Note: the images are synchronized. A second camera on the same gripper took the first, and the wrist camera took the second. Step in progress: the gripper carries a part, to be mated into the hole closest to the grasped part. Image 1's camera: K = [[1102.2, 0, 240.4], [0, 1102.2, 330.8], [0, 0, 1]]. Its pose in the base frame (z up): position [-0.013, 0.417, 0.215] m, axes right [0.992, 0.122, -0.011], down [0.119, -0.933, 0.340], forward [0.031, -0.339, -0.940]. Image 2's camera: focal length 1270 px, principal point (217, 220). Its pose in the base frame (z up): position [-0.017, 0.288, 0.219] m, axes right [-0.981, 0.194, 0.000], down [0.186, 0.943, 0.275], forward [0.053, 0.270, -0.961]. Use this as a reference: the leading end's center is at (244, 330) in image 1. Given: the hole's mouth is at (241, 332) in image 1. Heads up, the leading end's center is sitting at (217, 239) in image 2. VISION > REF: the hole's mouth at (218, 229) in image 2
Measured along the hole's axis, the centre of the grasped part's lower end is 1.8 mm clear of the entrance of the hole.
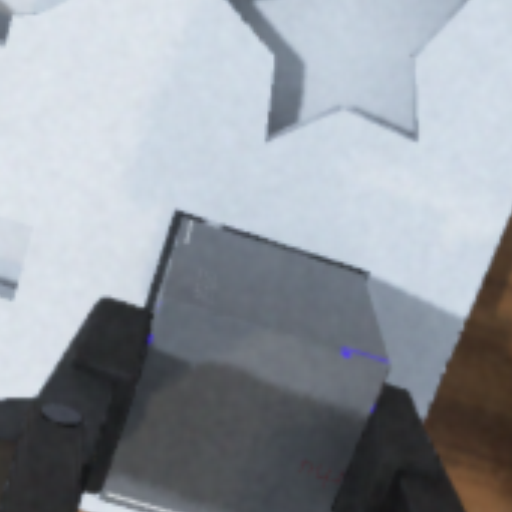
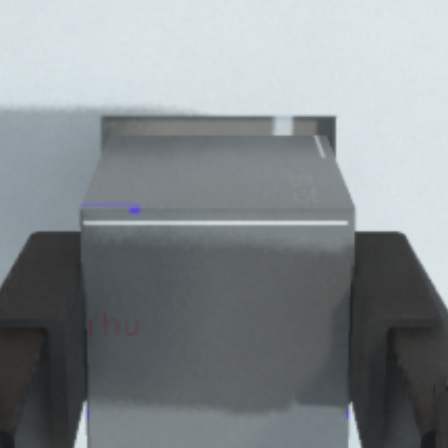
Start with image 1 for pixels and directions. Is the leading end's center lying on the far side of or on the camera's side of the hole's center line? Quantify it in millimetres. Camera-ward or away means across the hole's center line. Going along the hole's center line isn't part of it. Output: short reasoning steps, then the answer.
Image 1: leading end at (244, 330), hole at (241, 332)
Image 2: leading end at (217, 239), hole at (218, 229)
Let g be the gap along the axis, d the offset away from image 1's camera, and s the offset to the right in image 1
s ≈ 0.5 mm
In image 1 it looks -0.5 mm out along the axis: 0.34 g + 0.94 d = -0.5
In image 2 it looks 1.7 mm out along the axis: 0.28 g - 0.92 d + 0.27 s = 1.7
Solving: g = 1.8 mm, d = -1.2 mm
So: 1.2 mm to the camera's side
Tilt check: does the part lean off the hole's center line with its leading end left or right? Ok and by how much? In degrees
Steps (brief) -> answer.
Leading end at (244, 330)
30 mm back along its center line: (241, 394)
If it were straight, that would be at (242, 392)
The difference has a component of 0.5 px left
At about 6.18 px/mm, that's 0.5 / 6.18 = 0.1 mm
Its rear end leans asin(0.1 / 30) = 0° that way
So: 0°
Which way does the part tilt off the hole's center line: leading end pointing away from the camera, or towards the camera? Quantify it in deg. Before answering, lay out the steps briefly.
If it were straight, the part would be seen about 20° from end-on
It's seen about 20° from end-on
Its rear end leans 20 - 20 = 0°
So: 0°
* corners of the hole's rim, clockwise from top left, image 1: (174, 208), (370, 271), (302, 447), (117, 391)
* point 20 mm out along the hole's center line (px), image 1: (240, 372)
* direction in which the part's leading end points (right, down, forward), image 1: [0.01, -0.35, 0.94]
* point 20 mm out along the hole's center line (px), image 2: (218, 266)
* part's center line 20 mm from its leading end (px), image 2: (217, 277)
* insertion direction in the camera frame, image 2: [0.00, -0.27, 0.96]
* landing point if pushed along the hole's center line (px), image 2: (217, 236)
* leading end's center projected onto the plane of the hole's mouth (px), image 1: (244, 326)
